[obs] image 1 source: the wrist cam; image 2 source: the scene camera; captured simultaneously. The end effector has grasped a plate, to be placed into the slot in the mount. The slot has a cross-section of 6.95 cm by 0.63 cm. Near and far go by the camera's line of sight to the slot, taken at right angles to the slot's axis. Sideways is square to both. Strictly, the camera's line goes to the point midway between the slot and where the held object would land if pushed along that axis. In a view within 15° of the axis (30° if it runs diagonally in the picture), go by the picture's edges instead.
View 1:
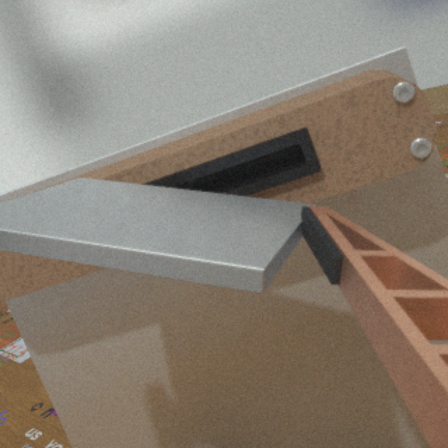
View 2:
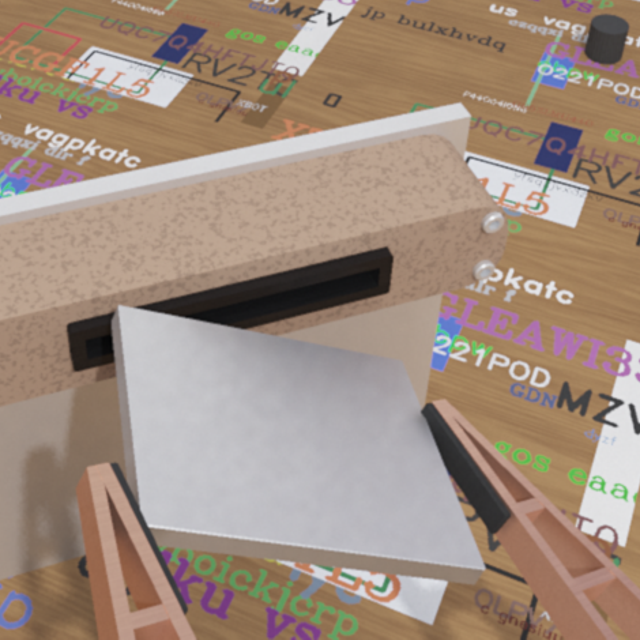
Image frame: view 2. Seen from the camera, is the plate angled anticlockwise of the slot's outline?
No

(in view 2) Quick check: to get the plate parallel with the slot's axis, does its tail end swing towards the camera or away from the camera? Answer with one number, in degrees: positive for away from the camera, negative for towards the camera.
10
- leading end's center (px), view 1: (189, 198)
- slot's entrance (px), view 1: (187, 193)
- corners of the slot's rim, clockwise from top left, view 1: (77, 219), (299, 143), (307, 164), (85, 238)
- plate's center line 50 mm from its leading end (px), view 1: (109, 243)
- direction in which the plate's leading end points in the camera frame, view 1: [0.36, -0.18, 0.92]
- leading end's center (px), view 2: (262, 341)
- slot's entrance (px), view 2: (238, 312)
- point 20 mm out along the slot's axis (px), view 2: (267, 378)
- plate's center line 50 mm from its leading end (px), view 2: (309, 520)
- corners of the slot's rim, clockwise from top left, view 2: (85, 340), (380, 267), (378, 286), (87, 359)
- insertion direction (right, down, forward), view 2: [-0.34, -0.60, 0.73]
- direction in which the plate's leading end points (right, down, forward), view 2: [-0.18, -0.52, 0.83]
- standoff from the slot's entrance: 10.4 mm
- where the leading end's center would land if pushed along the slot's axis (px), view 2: (247, 308)
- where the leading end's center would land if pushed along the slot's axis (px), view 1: (194, 189)
